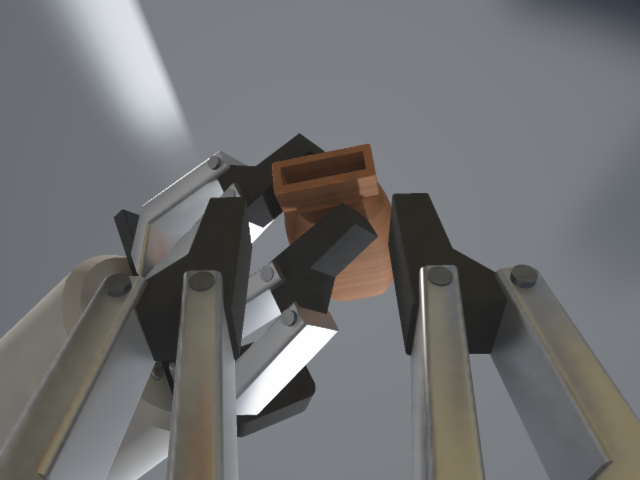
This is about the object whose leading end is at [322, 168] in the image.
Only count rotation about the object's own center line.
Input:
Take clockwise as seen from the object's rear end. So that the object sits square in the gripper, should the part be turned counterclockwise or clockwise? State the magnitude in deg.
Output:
19° clockwise

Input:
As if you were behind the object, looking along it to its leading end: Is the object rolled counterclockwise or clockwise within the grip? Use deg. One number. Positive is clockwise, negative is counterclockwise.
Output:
-19

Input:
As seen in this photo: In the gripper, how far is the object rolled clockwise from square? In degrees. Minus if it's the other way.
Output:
19

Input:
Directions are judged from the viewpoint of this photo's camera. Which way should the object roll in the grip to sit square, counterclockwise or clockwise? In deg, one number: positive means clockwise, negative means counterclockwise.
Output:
-19
